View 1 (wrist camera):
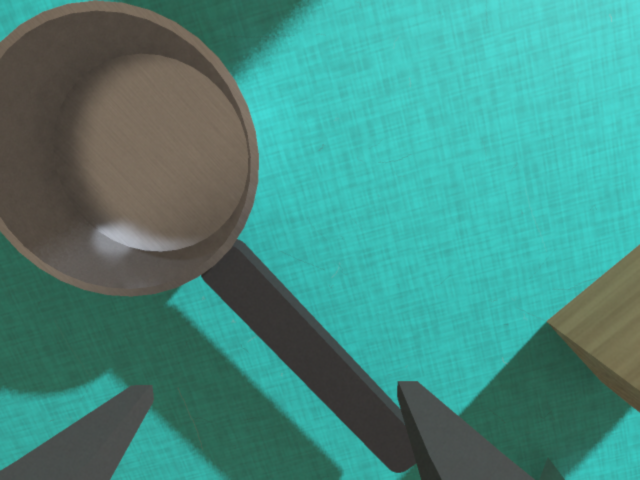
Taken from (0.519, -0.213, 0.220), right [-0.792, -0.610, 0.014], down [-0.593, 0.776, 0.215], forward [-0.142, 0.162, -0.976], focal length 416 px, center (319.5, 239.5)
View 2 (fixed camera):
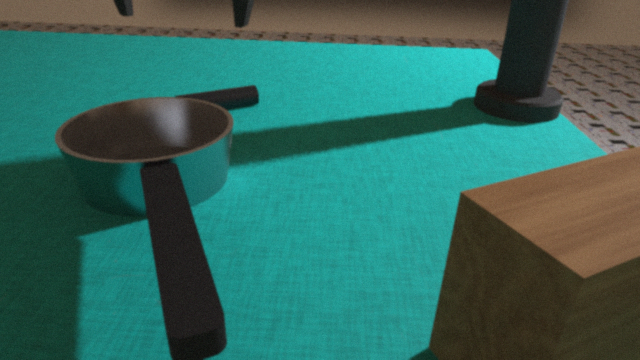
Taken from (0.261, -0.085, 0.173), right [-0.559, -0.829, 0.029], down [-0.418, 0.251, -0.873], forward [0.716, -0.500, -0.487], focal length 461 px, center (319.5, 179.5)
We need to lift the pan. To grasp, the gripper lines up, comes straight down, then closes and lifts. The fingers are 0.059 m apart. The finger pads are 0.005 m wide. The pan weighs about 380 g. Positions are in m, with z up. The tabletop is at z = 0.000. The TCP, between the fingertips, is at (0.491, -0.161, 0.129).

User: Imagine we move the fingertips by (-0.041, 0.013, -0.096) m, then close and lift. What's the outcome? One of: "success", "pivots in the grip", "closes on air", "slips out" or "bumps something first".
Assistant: bumps something first
